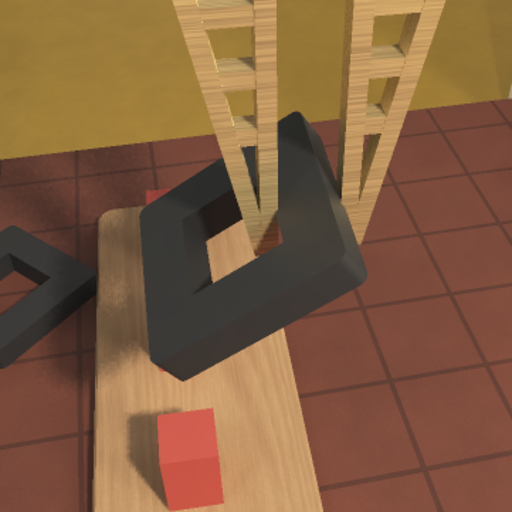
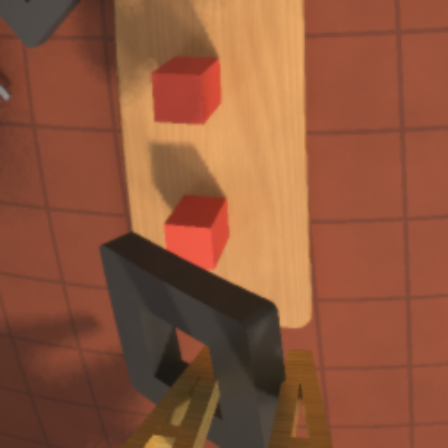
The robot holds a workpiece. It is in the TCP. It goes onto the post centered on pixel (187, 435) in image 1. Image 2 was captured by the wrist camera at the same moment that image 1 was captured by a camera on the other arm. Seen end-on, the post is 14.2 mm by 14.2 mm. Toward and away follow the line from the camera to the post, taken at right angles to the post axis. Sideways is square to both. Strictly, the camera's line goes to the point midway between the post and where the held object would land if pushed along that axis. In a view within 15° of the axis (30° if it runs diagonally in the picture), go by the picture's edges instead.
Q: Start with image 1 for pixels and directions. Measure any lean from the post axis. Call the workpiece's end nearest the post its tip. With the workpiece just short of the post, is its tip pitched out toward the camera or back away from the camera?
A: Back away from the camera
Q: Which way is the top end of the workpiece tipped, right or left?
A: It's tipped left.
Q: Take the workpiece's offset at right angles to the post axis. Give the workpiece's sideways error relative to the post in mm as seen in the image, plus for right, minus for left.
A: +19 mm
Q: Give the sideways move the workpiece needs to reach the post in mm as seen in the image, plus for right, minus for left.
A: -19 mm
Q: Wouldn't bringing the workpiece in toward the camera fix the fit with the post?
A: Yes
